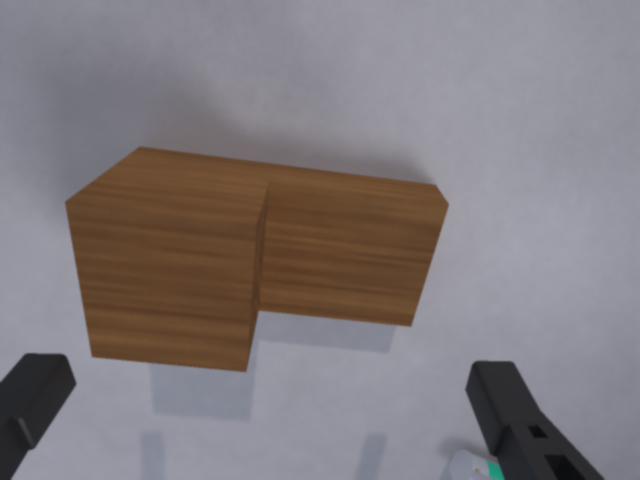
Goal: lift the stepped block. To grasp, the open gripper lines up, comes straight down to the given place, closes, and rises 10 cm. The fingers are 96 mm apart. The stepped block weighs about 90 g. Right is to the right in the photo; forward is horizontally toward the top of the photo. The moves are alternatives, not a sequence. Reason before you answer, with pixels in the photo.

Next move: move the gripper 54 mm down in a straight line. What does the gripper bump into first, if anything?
Path of the gripper's tip: [271, 372] to [287, 257]
Height above the table: 63 mm to 8 mm
After 18 mm, a finger hits the stepped block at [103, 337].
Answer: The stepped block

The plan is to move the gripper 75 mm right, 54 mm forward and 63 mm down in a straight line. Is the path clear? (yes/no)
Path of the gripper's tip: [271, 372] to [519, 95]
Height above the table: 63 mm to -1 mm
After 30 mm, a finger hits the stepped block at [132, 293].
Answer: no

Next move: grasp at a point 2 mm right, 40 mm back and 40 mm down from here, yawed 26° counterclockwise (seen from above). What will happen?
Open fingertips: [185, 406] and [417, 328]
Their height above the table: 23 mm
Way in: clear.
Between the pads: nothing. They close 6 mm short of it.
Answer: The fingers miss it, and close on air.
